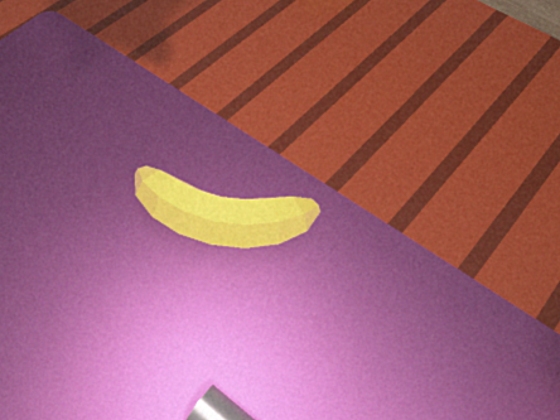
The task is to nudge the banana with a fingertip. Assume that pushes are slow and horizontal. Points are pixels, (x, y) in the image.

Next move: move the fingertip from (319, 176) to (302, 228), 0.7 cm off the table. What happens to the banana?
It slides, and turns clockwise by about 20° (seen from above).
